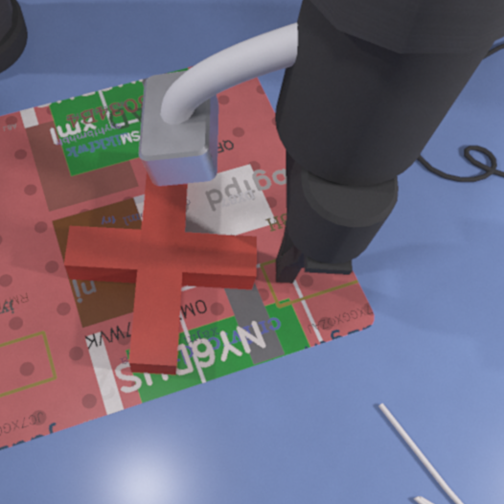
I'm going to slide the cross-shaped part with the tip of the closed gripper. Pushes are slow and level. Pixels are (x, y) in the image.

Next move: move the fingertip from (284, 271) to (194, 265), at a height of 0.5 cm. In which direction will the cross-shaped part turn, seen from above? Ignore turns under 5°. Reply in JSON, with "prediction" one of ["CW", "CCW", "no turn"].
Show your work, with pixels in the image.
In the image, it goes mostly left.
The center of mass is at (161, 258).
The push's line passes through the center of mass.
Pushing left, through the center of mass, slides it with almost no turn.
Answer: {"prediction": "no turn"}
